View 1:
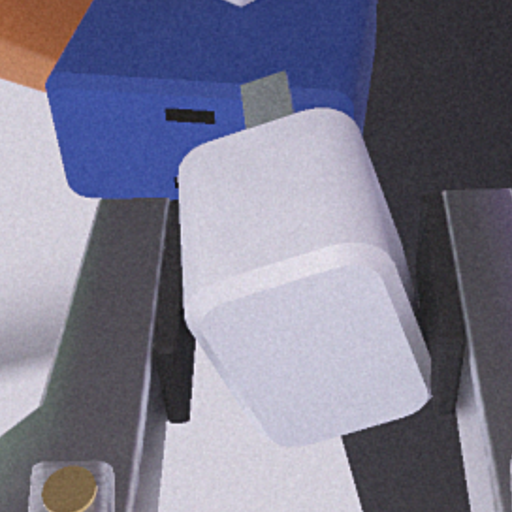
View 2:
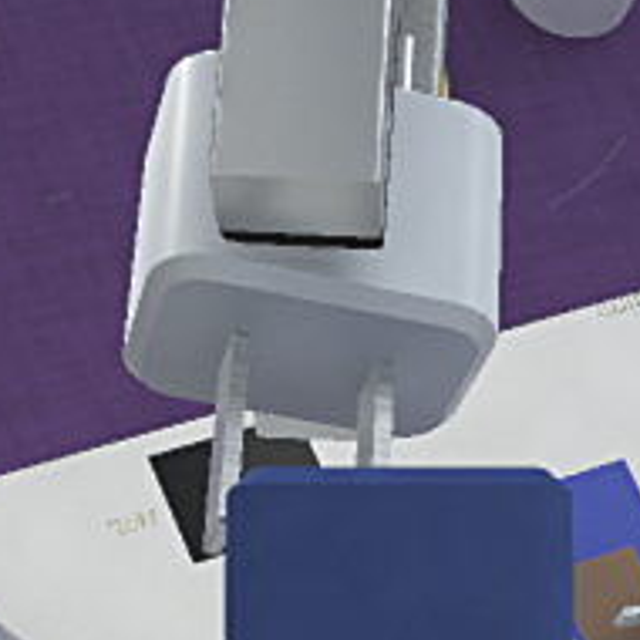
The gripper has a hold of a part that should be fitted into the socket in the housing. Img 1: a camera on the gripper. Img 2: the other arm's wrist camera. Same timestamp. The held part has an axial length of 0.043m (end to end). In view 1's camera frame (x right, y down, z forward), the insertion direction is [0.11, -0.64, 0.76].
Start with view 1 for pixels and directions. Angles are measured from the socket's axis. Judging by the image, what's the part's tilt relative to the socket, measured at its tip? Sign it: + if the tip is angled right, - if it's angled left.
-14.6°
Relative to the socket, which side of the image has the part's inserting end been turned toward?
Left
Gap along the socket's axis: 2 mm
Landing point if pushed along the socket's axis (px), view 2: (293, 572)
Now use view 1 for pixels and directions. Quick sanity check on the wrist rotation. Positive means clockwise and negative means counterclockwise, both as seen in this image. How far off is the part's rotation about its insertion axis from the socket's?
-16.6°
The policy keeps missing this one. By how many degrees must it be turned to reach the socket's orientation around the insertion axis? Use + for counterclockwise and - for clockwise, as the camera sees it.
-16.6°
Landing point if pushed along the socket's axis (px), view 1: (281, 107)
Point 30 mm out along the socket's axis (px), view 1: (141, 302)
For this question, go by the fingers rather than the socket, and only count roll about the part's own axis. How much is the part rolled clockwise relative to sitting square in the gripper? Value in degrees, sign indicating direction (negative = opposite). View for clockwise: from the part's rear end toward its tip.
-16.5
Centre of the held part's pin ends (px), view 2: (293, 551)
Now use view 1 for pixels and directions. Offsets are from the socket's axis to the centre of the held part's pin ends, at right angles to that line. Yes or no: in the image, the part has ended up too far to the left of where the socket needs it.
No
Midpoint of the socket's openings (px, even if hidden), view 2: (397, 535)
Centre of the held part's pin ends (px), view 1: (279, 115)
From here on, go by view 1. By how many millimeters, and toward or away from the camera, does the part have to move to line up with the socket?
12 mm away from the camera.
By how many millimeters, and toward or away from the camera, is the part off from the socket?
12 mm toward the camera.
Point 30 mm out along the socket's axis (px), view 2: (398, 169)
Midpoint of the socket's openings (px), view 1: (194, 151)
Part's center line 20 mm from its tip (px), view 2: (307, 349)
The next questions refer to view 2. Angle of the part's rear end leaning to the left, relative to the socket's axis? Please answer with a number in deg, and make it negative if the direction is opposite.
-2.5
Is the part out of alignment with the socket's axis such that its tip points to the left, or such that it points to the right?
Left
